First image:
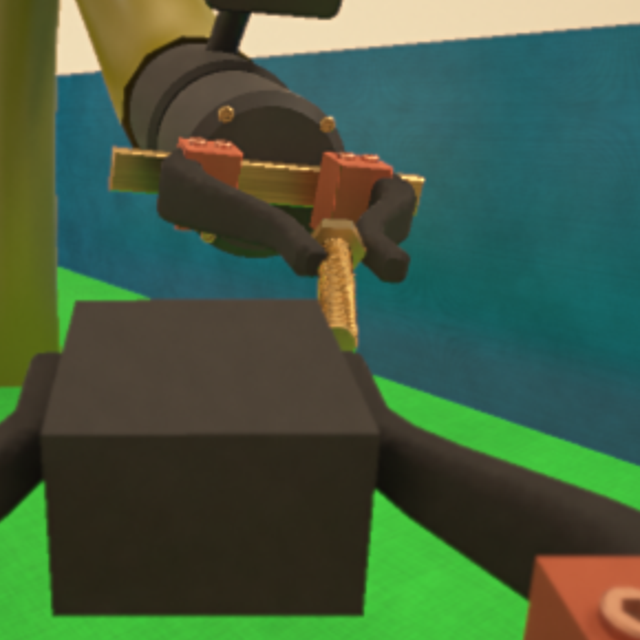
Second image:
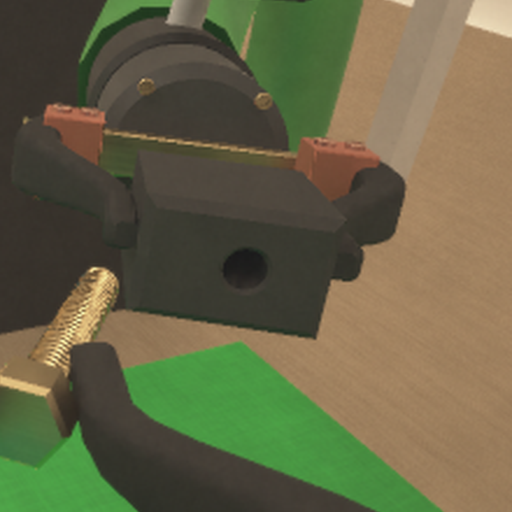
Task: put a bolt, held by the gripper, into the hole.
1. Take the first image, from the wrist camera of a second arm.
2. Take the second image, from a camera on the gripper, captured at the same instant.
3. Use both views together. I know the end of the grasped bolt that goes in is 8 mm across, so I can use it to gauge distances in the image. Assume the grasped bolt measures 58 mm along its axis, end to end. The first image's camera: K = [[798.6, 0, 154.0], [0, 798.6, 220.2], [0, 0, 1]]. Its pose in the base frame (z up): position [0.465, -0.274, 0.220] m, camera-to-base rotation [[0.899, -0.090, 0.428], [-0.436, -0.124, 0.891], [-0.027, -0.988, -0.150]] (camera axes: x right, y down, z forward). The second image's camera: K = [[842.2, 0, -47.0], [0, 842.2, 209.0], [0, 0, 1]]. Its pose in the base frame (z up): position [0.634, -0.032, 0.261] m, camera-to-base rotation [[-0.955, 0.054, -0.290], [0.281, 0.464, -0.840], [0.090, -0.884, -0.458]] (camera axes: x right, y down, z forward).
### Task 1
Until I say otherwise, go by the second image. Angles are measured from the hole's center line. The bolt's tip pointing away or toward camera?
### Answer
away
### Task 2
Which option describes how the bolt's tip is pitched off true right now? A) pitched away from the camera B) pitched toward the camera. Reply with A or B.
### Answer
A
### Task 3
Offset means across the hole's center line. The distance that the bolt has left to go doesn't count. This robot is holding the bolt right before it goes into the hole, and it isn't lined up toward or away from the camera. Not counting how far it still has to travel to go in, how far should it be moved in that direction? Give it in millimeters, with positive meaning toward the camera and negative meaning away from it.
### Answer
-8.7 mm
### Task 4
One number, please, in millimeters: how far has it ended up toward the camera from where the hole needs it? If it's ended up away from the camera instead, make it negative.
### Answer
+8.7 mm
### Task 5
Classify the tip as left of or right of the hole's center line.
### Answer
Left
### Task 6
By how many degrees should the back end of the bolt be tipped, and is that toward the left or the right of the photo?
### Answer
10°, toward the right.
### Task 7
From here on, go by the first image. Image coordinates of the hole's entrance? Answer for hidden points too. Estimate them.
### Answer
(181, 364)
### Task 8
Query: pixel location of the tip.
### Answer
(336, 343)
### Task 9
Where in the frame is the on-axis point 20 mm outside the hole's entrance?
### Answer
(179, 315)
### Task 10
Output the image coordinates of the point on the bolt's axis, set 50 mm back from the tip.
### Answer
(335, 251)
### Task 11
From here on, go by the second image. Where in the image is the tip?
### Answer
(99, 285)
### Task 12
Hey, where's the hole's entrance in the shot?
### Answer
(245, 271)
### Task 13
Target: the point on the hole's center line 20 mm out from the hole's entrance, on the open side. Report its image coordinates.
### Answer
(263, 310)
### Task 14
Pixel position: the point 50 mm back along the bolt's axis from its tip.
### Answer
(32, 400)
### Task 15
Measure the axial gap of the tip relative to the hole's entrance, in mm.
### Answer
13.4 mm
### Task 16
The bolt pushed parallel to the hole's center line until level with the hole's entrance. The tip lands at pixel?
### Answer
(99, 262)
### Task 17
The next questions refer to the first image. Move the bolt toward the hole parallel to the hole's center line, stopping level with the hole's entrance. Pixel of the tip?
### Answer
(352, 377)
